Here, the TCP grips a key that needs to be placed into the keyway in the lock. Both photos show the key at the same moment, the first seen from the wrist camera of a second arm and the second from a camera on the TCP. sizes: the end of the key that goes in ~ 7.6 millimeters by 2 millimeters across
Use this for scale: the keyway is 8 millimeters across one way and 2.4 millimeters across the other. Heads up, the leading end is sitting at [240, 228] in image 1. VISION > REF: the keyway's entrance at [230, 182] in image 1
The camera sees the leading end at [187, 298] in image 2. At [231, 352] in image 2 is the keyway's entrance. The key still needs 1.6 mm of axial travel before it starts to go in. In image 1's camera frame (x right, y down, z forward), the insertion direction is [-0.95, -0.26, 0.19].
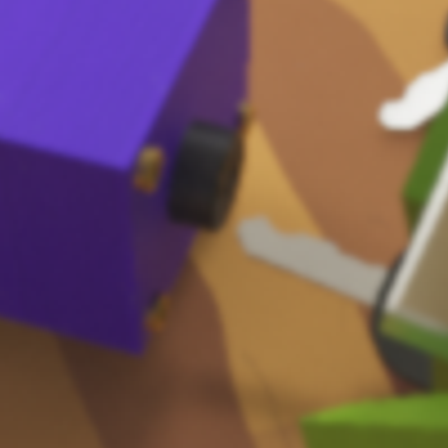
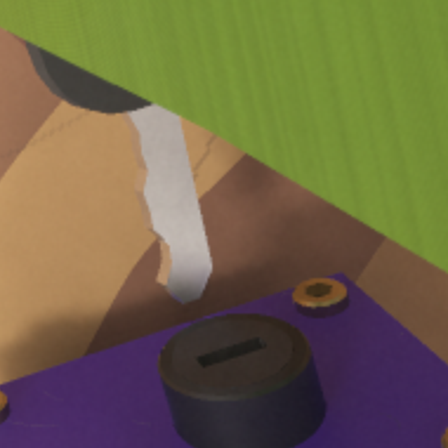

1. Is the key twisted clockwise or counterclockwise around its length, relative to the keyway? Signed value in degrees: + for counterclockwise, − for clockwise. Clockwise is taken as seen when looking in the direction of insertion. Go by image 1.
16

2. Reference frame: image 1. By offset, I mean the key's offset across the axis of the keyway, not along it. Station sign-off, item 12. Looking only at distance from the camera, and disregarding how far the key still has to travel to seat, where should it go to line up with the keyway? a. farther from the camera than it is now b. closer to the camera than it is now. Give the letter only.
b

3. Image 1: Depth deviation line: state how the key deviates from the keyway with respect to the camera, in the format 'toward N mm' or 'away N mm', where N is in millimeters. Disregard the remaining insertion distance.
away 9 mm

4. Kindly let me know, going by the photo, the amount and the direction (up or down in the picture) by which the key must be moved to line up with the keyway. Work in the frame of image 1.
Up, 7 mm

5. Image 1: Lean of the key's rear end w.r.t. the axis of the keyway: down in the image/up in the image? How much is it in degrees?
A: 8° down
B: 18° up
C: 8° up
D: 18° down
A

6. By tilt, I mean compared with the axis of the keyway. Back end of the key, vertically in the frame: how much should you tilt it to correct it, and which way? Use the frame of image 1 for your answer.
8°, up
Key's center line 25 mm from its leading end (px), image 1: [379, 286]
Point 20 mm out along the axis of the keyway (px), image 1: [351, 213]
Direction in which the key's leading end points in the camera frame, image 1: [-0.91, -0.39, 0.15]
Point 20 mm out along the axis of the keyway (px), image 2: [188, 198]
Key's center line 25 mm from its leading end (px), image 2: [144, 105]
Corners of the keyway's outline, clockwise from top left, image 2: [194, 358], [259, 336], [268, 346], [203, 368]
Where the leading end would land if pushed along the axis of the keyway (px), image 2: [190, 309]
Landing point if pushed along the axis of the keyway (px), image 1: [231, 225]

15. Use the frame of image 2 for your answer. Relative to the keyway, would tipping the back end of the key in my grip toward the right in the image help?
No

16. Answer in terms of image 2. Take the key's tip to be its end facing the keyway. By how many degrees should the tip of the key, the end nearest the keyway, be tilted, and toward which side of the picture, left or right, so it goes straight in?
3° to the right
